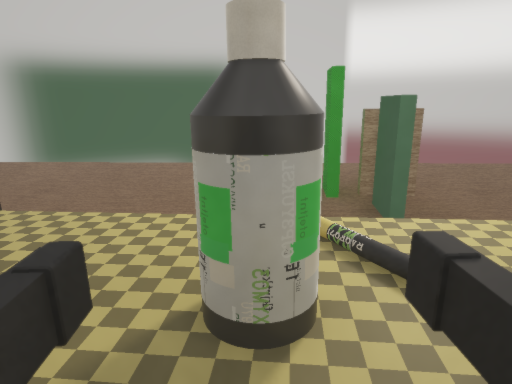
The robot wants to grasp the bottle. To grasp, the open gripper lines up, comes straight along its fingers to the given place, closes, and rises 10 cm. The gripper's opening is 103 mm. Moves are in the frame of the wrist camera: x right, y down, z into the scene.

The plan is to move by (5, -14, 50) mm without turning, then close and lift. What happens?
It slips out as the fingers close.

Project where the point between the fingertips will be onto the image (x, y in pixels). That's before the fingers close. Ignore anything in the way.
(263, 216)

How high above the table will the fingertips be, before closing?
66 mm

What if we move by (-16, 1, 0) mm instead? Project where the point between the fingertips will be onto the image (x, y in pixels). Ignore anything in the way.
(202, 272)

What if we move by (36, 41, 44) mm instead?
(331, 338)
